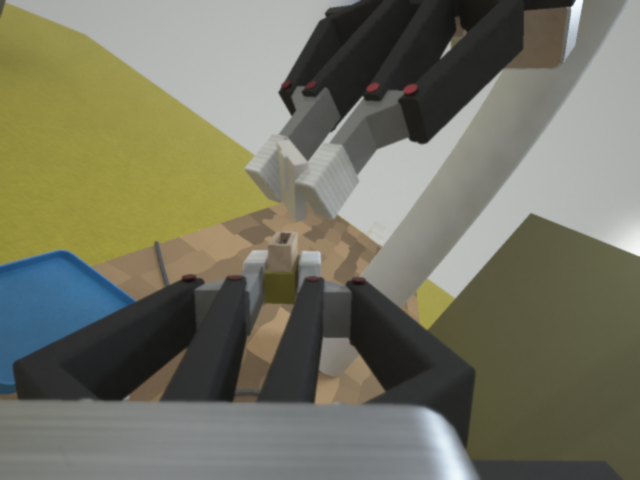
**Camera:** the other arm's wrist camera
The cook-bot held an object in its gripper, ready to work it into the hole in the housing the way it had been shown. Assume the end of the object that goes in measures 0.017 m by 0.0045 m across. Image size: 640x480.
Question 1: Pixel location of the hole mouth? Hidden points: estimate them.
[283, 237]

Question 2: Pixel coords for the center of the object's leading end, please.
[293, 209]

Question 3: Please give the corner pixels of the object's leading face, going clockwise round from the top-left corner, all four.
[280, 198], [290, 196], [306, 220], [295, 222]

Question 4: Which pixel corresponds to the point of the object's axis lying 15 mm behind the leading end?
[292, 175]

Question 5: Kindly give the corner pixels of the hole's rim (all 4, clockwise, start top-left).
[280, 232], [291, 232], [286, 243], [274, 243]

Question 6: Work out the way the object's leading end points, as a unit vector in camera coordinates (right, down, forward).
[-0.03, 0.76, 0.65]

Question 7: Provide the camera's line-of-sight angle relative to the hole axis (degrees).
75

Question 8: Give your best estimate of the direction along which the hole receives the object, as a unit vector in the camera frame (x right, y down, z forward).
[-0.02, 0.96, 0.27]

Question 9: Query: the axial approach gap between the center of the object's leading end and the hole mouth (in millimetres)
13

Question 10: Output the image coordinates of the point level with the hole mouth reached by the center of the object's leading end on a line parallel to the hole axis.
[293, 241]

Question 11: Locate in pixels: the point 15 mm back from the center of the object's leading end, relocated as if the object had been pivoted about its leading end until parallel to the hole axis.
[292, 169]

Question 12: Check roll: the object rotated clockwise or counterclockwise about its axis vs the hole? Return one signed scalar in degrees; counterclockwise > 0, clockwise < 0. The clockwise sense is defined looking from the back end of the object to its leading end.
27

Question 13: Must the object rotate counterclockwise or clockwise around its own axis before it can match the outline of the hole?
clockwise

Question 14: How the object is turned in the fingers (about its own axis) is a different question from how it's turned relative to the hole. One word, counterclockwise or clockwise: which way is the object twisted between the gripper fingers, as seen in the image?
clockwise

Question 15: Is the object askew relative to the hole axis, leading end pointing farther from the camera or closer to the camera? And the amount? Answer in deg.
25° farther

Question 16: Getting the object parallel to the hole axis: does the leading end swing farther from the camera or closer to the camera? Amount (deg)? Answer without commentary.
25° closer

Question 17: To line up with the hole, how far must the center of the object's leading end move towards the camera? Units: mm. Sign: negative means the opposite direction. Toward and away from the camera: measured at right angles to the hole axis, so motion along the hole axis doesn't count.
-6

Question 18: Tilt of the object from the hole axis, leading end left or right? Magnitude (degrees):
1° right

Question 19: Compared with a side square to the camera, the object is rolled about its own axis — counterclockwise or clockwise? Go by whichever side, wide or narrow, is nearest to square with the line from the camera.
counterclockwise
